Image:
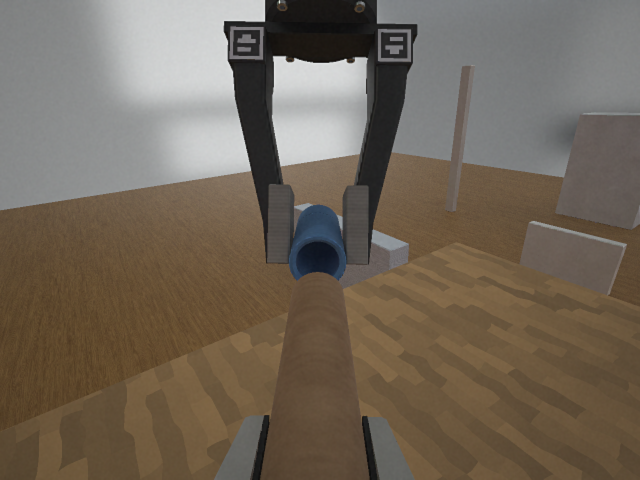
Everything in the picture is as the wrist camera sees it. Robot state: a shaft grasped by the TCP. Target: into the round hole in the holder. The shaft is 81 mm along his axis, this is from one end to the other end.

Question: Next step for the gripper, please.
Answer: It's lined up and straight, so push it straight in.
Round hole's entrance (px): (317, 263)
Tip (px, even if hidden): (317, 293)
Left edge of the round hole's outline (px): (295, 263)
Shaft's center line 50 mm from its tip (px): (316, 399)
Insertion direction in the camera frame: [0.00, -0.32, 0.95]
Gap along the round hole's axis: 28 mm
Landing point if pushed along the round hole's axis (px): (318, 263)
